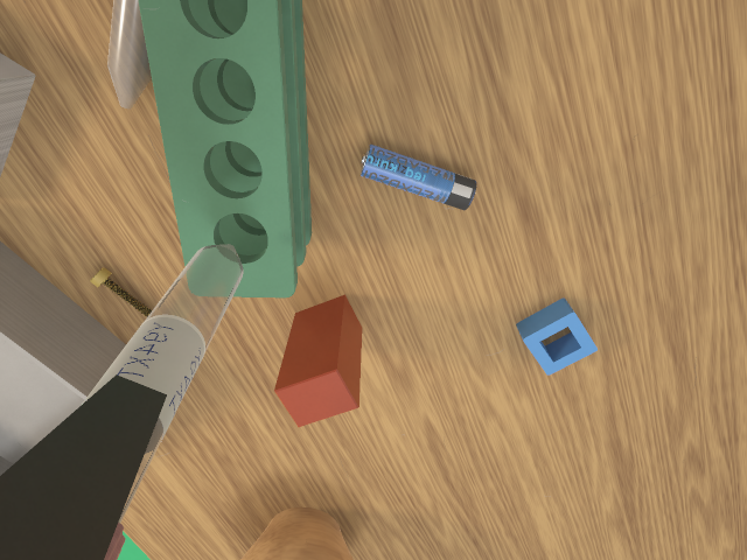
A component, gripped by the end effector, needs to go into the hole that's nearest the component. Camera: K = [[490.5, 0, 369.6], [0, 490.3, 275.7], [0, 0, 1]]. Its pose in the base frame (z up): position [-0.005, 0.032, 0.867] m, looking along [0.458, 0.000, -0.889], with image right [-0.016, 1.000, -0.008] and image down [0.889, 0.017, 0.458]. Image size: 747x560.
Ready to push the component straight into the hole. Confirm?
Yes. It's lined up and straight, so push it straight in.

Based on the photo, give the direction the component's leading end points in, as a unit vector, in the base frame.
[0.00, -0.01, -1.00]

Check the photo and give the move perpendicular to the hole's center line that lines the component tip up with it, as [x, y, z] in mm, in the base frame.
[0.7, 1.2, 0.0]

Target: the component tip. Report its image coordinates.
(229, 249)

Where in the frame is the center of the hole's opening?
(240, 239)

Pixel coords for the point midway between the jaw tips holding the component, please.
(119, 435)

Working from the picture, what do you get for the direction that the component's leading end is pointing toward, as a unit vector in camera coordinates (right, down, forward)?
[0.00, -0.46, 0.89]

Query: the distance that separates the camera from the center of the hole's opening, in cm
18.4 cm

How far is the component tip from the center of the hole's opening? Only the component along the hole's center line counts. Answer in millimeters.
10.9 mm

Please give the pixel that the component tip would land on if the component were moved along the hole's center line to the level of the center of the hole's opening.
(237, 237)

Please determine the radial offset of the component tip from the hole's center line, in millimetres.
1.4 mm

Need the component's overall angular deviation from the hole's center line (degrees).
0.5 degrees
